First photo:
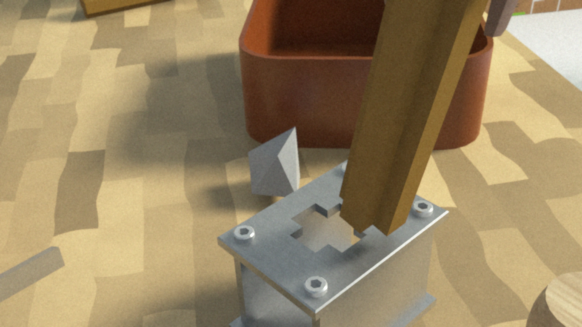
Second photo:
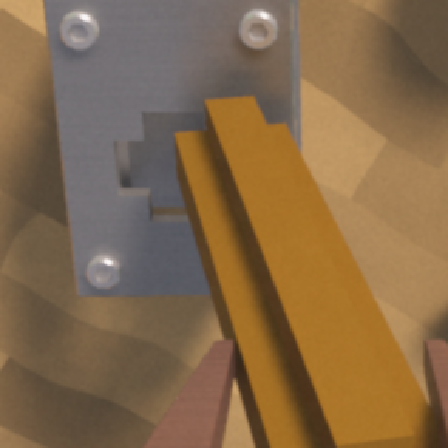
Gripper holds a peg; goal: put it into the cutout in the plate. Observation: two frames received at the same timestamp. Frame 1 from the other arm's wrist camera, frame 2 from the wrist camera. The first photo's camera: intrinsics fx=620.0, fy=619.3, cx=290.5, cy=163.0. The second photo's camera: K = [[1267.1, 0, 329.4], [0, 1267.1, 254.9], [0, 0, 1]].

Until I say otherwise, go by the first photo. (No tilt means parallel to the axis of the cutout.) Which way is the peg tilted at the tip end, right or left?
Left

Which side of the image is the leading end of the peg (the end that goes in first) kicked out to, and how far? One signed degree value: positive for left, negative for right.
9.2°

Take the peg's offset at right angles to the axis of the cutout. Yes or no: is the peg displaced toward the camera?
Yes

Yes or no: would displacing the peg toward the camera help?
No

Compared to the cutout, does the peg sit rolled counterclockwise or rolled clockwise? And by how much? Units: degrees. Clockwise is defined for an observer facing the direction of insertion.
clockwise, 0.3°

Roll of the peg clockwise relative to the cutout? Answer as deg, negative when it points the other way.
0.3

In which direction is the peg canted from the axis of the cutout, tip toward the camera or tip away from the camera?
away

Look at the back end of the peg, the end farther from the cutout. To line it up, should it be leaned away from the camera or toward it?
Away

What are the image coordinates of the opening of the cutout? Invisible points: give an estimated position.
[328, 226]

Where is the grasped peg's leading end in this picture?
[371, 209]

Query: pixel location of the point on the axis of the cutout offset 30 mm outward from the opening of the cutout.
[328, 137]

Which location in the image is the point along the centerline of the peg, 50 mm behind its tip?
[417, 58]

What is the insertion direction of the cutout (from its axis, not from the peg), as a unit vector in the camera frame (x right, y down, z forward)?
[0.03, 0.82, 0.57]

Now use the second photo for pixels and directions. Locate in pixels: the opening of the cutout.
[176, 168]

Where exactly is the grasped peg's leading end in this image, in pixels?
[231, 150]

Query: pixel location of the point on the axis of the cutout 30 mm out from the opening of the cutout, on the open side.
[154, 252]

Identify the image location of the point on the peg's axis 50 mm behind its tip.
[293, 308]

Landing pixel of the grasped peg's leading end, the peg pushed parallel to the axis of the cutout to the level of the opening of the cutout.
[234, 130]

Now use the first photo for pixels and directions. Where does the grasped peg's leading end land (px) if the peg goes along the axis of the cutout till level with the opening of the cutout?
[370, 231]
